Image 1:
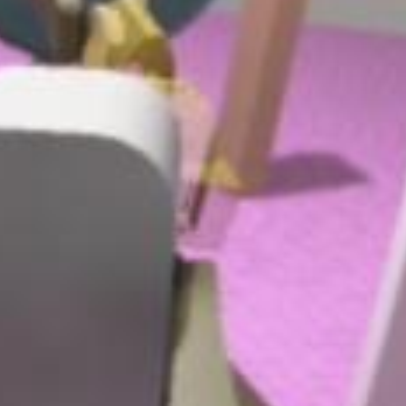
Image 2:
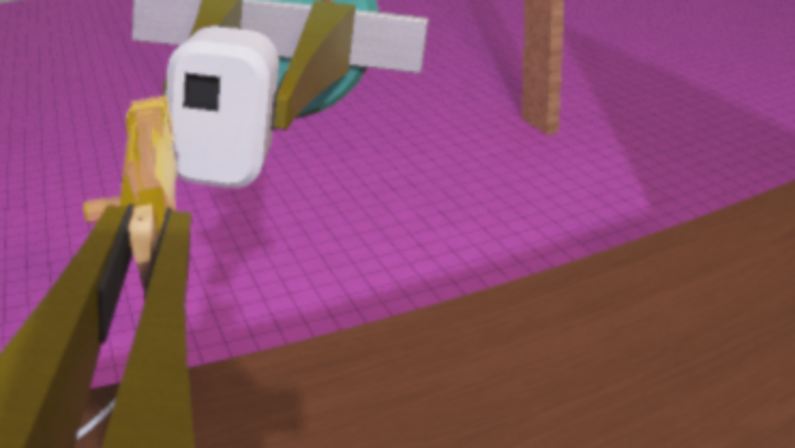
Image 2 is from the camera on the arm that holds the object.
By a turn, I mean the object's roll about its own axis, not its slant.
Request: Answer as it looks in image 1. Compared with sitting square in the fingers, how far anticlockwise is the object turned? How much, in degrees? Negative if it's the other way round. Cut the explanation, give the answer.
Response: -12
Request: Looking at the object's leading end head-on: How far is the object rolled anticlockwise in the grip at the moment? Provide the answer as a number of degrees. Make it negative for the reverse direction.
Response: -12
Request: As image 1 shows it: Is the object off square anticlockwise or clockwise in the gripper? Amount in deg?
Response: Clockwise, 12 degrees
